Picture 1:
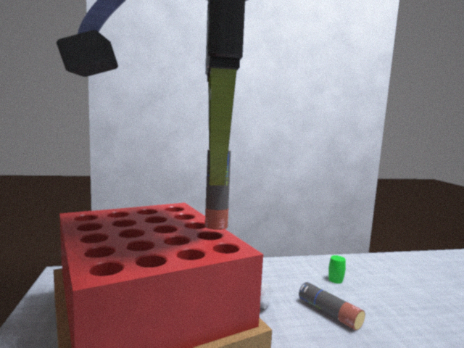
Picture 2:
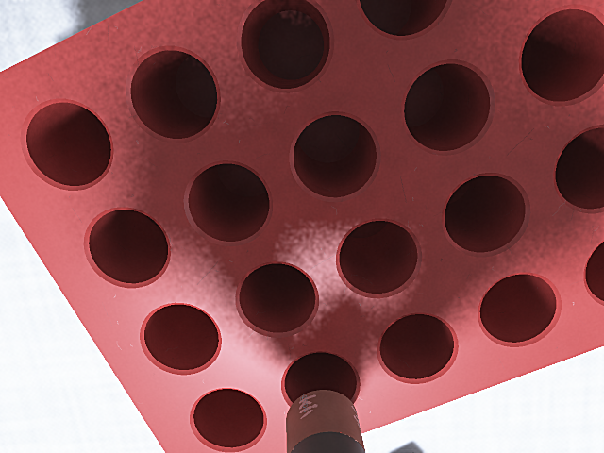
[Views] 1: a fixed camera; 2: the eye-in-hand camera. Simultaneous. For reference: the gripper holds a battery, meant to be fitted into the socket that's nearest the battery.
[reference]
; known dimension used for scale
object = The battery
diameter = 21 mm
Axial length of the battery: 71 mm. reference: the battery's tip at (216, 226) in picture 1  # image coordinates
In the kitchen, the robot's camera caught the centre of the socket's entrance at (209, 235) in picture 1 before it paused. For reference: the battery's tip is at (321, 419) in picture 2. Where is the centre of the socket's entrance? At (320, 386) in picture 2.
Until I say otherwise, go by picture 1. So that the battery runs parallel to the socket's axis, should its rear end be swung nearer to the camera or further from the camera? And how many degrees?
nearer, 3 deg
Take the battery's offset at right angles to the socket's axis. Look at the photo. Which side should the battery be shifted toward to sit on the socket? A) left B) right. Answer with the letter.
A
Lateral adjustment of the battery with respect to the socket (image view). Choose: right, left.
Left
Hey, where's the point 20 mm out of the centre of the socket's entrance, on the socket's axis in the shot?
(210, 214)
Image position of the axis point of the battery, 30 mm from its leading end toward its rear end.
(217, 194)
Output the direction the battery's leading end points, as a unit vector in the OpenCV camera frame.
[-0.04, 0.99, 0.11]
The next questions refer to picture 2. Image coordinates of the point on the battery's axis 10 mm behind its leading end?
(324, 443)
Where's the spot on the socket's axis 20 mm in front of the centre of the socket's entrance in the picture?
(322, 431)
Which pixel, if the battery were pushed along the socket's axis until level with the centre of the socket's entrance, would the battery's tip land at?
(320, 401)
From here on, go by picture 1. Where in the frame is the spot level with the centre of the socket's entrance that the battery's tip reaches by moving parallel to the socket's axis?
(215, 235)
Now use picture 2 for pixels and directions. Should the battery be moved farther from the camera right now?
No
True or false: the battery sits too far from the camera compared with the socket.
True
